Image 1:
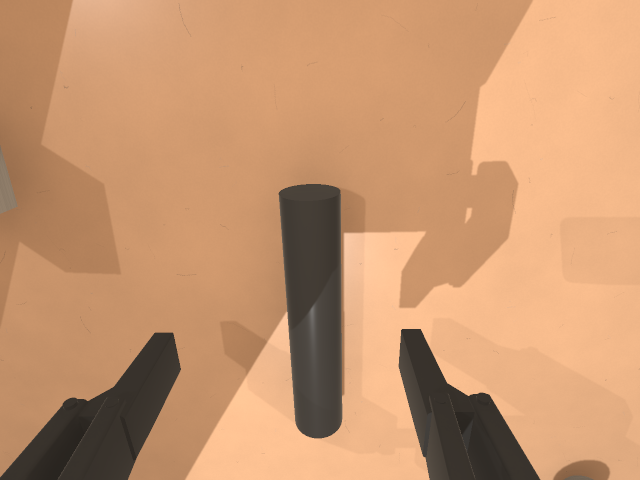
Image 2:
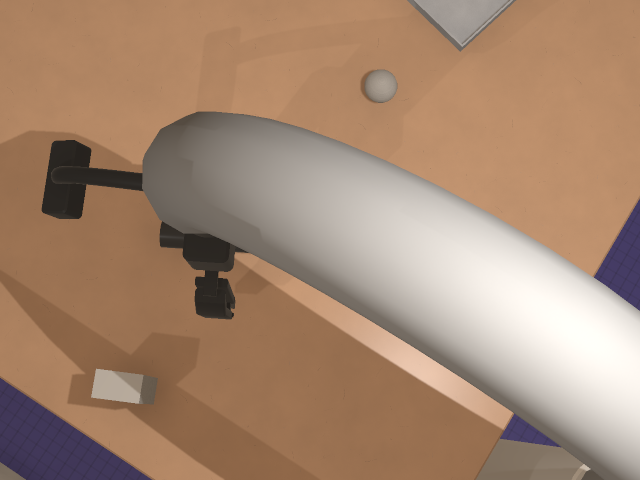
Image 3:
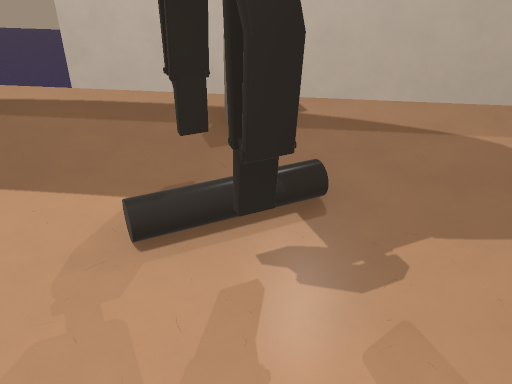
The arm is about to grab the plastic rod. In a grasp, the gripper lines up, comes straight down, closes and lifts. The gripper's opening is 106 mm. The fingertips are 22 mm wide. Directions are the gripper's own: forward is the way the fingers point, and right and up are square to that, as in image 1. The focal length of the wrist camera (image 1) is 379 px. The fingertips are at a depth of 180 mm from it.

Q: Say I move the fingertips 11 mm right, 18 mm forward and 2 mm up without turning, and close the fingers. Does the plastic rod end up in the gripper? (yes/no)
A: yes
